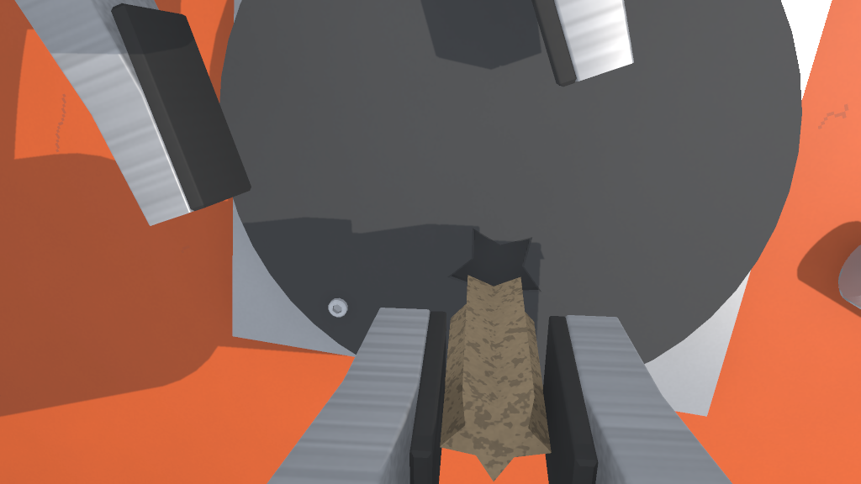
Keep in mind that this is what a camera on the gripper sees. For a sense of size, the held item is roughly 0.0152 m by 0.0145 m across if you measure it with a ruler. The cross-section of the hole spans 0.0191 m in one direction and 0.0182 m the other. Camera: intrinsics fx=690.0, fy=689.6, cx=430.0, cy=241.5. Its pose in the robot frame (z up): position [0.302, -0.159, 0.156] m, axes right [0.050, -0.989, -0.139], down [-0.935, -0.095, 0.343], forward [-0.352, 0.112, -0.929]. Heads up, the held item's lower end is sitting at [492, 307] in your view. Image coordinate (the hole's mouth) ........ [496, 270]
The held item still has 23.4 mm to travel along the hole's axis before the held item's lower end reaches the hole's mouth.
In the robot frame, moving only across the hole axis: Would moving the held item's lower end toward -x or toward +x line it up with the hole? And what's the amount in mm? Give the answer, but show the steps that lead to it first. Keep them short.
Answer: Move to the right ≈ -0.2 mm, along [-0.03, -1.00, 0.00]
Move away from the viewer ≈ 2.3 mm, along [-1.00, 0.03, 0.00]
x: -0.2 × -0.03 + 2.3 × -1.0 = -2.3 mm
=> -x, 2.3 mm
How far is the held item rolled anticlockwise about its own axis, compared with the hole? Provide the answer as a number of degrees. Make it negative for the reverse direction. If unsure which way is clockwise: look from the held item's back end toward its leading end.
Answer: 6
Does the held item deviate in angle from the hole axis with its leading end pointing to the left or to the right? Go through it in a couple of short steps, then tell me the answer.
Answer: Leading end at [492, 307]
30 mm back along its center line: [495, 408]
If it were straight, that would be at [481, 399]
The difference has a component of 15.5 px to the right
At about 7.1 px/mm, that's 15.5 / 7.1 = 2.2 mm
Its back end leans asin(2.2 / 30) = 4° that way, so its leading end points to the left
=> left
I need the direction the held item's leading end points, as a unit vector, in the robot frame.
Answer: [0.05, 0.07, -1.00]
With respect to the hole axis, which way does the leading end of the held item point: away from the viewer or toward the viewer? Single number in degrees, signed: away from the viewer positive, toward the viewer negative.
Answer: -2
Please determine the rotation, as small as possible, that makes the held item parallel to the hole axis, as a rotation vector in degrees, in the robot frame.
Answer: [-4, 3, 0]
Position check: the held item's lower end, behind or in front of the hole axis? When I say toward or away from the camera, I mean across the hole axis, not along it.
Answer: in front
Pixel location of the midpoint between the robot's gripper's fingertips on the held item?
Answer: [494, 365]
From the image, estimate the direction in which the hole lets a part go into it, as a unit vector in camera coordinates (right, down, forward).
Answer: [0.14, -0.34, 0.93]
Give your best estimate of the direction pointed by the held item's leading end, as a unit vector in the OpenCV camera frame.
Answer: [0.07, -0.39, 0.92]
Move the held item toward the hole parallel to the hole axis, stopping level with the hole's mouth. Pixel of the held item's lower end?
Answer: [498, 260]
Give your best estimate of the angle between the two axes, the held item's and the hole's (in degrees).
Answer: 5°
